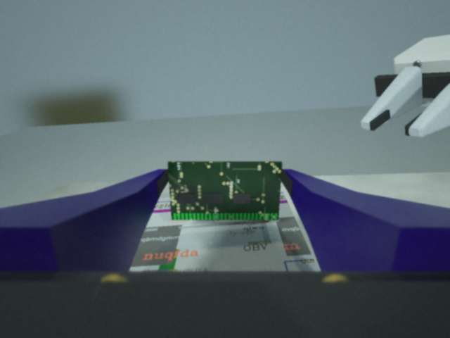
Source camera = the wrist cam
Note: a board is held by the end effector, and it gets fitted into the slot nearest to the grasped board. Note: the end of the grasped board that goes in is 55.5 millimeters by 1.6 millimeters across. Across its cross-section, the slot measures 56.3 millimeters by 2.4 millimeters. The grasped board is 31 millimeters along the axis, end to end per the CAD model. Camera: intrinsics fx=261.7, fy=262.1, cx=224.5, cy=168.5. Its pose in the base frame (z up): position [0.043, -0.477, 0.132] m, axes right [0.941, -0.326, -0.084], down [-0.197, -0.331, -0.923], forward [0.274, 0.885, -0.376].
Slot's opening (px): (228, 223)
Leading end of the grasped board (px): (225, 219)
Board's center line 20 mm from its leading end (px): (225, 183)
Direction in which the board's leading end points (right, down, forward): [0.00, 0.96, 0.29]
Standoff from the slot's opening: 5 mm
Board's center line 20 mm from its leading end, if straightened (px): (221, 184)
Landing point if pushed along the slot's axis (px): (225, 228)

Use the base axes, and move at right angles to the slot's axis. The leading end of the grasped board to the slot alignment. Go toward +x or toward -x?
+x

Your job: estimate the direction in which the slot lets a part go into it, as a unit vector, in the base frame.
[0.00, 0.00, -1.00]

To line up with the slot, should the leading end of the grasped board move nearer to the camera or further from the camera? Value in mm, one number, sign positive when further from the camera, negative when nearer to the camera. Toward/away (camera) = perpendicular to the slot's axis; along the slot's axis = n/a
+4

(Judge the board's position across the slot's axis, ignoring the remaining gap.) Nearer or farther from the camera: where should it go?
farther

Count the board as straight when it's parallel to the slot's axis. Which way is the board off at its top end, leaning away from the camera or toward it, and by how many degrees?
Away from the camera, 5°

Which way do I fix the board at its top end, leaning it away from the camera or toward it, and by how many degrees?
Toward the camera, 5°

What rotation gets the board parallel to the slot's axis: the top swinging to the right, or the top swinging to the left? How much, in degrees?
5° left

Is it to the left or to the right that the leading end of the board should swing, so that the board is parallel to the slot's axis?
Right
